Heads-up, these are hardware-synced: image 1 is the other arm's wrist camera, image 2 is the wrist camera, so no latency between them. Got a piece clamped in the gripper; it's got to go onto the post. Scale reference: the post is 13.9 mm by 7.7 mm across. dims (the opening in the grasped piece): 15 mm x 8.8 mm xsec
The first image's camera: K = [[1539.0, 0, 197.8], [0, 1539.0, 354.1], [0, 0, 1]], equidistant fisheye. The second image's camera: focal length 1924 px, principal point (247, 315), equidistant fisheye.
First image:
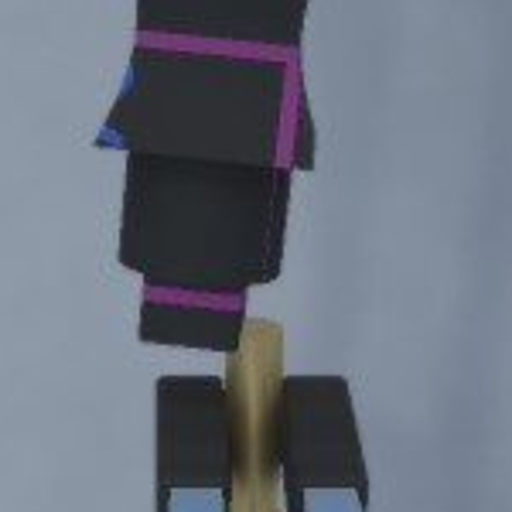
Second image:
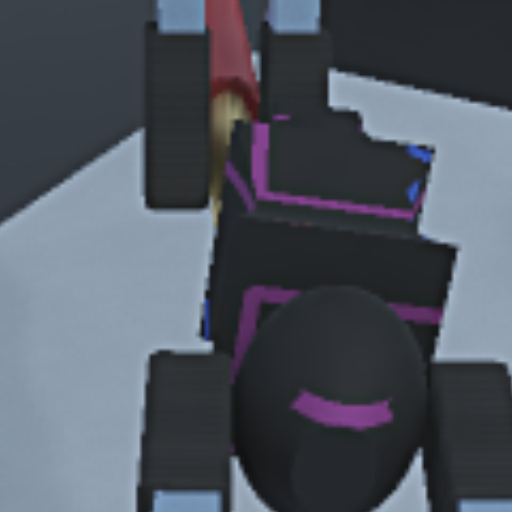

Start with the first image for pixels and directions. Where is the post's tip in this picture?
(254, 327)
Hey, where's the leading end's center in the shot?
(193, 328)
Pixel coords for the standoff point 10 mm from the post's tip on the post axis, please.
(256, 253)
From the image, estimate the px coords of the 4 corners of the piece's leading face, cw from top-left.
(153, 304), (245, 315), (236, 354), (136, 342)
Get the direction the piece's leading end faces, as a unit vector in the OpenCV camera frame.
[-0.10, 0.95, 0.29]
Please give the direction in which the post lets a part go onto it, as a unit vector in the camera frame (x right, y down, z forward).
[-0.01, 0.97, 0.24]
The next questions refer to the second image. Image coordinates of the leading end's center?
(307, 165)
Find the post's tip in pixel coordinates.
(242, 219)
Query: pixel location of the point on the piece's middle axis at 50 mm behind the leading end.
(323, 345)
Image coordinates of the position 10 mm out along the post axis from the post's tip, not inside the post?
(248, 255)
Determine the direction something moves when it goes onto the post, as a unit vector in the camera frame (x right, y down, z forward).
[-0.09, -0.53, 0.84]
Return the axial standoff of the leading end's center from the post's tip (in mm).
2 mm
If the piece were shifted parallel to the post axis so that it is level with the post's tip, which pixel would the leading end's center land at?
(305, 158)
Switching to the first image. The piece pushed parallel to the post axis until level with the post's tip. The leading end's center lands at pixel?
(193, 344)
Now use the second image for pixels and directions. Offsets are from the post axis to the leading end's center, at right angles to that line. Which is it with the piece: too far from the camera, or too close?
Too close to the camera, 7 mm.
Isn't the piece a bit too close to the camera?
Yes
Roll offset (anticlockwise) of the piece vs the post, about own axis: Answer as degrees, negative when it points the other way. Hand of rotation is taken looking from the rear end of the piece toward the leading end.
-6
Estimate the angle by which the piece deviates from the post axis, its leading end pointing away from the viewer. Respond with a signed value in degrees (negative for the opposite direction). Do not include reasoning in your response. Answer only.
4
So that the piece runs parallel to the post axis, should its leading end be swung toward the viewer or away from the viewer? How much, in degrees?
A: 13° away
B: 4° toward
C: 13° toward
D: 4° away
B
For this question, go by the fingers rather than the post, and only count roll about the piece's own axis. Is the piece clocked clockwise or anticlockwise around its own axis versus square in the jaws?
Clockwise
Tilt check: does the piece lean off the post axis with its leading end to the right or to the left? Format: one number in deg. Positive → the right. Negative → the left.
4
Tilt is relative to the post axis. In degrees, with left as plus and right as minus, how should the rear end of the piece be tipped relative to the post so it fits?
-4°
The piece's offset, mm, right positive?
10 mm
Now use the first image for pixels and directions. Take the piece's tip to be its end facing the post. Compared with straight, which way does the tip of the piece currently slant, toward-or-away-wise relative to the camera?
Away from the camera
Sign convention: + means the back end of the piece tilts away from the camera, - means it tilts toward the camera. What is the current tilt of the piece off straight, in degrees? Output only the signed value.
-3
